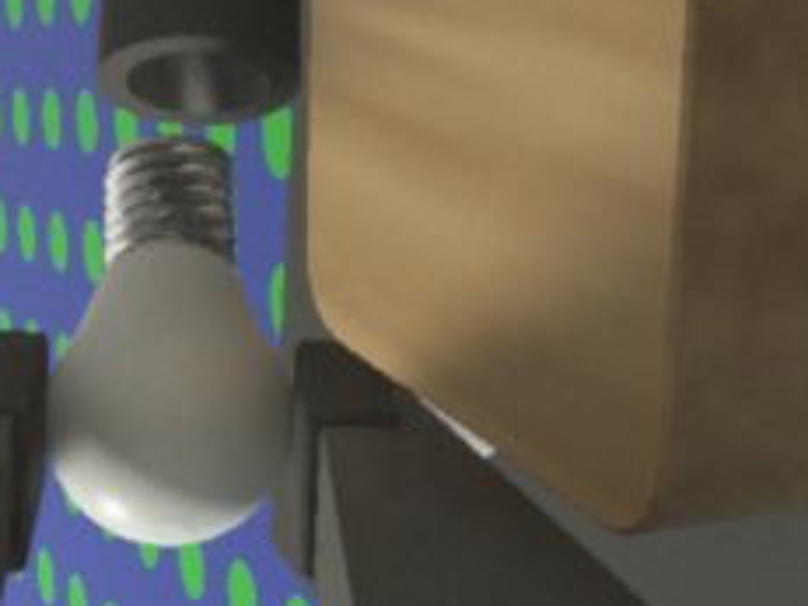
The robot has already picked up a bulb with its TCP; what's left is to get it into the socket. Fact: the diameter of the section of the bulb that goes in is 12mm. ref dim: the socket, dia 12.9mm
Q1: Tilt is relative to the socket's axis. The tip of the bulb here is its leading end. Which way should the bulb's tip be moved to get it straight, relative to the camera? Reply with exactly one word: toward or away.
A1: toward
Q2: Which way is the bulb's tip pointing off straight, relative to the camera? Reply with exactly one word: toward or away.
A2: away
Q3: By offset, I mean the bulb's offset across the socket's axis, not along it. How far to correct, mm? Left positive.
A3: -2 mm
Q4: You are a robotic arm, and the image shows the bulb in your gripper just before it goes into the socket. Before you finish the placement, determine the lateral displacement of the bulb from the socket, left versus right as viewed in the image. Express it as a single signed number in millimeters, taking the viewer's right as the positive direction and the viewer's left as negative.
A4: -2 mm
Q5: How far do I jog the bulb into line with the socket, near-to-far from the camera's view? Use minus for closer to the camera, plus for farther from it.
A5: -7 mm
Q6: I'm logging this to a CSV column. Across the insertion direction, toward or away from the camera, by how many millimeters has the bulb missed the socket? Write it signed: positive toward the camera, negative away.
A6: -7
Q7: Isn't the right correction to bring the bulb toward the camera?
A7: Yes
